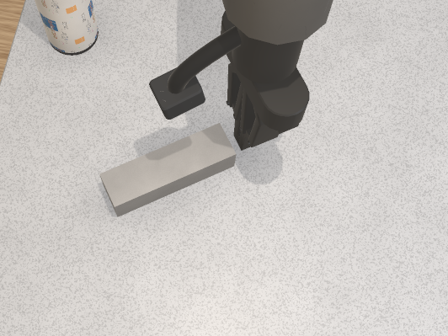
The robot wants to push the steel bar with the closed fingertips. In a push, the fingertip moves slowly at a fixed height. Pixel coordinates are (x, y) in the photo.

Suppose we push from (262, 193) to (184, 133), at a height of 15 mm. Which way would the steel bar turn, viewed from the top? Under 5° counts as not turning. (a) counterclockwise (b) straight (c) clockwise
a
